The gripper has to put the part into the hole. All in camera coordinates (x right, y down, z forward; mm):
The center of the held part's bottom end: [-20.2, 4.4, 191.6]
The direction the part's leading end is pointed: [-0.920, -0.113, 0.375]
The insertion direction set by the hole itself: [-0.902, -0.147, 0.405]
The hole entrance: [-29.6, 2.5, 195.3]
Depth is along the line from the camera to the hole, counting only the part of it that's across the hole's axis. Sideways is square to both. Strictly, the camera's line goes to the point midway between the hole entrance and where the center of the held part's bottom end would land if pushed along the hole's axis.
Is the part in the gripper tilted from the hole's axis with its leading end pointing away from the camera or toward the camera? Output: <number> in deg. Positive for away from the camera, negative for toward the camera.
-2
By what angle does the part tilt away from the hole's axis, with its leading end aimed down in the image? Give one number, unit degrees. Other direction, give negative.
2
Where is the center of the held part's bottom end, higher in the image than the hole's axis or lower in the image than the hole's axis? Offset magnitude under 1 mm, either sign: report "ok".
ok
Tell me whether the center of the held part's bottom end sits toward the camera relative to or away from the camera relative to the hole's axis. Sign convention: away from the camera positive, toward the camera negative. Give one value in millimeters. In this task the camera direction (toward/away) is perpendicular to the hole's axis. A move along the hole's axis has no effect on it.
0.5
